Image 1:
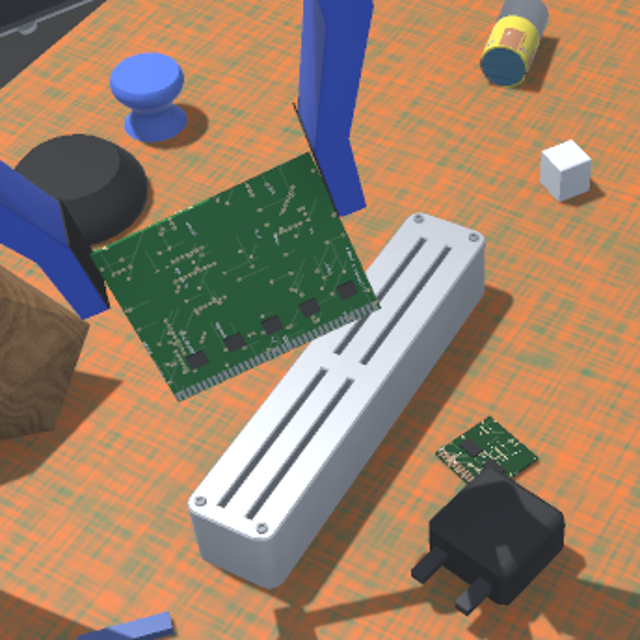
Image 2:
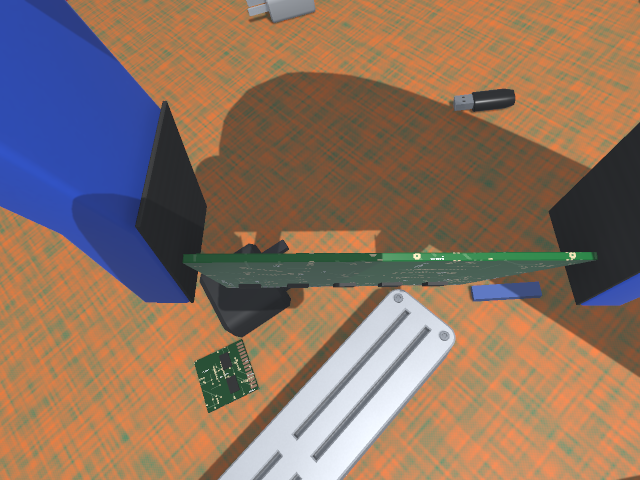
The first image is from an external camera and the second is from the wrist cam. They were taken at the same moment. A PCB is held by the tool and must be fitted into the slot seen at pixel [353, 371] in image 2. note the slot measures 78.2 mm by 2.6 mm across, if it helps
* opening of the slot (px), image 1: [301, 445]
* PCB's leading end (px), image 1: [279, 354]
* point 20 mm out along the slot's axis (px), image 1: [297, 413]
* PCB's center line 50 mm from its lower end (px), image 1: [217, 238]
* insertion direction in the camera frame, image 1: [0.03, 0.64, 0.77]
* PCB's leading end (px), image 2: [346, 284]
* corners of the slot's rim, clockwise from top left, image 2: [404, 310], [408, 313], [298, 437], [294, 432]
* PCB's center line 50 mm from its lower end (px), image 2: [382, 266]
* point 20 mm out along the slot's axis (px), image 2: [348, 364]
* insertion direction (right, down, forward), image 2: [0.17, 0.42, 0.89]
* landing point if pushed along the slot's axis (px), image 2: [363, 333]
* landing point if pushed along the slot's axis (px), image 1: [298, 483]
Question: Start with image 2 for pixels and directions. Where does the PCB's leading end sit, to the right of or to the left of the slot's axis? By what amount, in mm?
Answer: right, 5.4 mm
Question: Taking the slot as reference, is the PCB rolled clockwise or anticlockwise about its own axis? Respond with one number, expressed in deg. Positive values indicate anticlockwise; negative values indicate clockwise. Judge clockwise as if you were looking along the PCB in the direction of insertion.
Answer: -45
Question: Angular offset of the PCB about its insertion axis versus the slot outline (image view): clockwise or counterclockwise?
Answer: clockwise
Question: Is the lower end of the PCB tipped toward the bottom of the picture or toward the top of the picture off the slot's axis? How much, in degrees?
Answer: up, 15°
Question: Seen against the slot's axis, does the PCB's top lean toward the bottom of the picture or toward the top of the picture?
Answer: down
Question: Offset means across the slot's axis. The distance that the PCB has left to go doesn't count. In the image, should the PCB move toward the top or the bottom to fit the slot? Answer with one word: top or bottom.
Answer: bottom
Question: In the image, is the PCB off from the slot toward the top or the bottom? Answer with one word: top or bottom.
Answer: top
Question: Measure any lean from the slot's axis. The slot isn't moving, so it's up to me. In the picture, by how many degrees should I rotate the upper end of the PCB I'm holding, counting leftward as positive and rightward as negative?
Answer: 15°
